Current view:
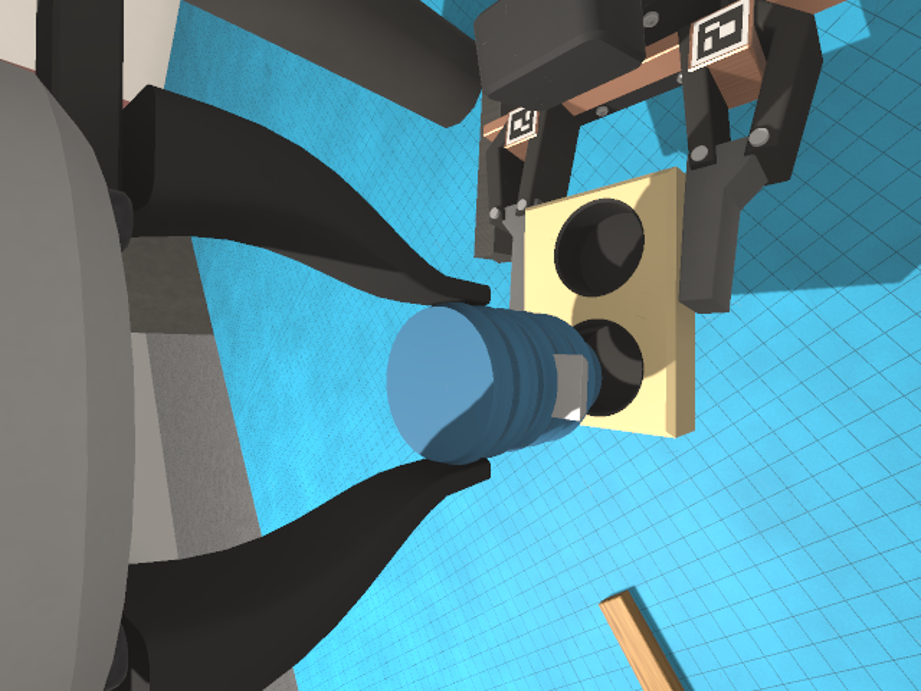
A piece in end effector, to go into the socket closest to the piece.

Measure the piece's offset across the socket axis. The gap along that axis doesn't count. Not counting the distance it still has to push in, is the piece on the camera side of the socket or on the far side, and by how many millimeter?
On the far side, 4.7 mm.
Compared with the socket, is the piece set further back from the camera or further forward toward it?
Further back
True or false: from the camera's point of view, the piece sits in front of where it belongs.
False
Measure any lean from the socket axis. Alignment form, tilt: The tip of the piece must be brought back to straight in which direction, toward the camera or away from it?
The tip must be brought back 2° toward the camera.
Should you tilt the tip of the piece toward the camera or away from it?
toward
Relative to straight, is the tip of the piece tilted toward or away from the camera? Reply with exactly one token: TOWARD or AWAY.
AWAY
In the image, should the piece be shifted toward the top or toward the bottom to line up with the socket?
Toward the top
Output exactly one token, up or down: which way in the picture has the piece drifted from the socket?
down
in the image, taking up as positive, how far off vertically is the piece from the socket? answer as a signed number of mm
-2.1 mm
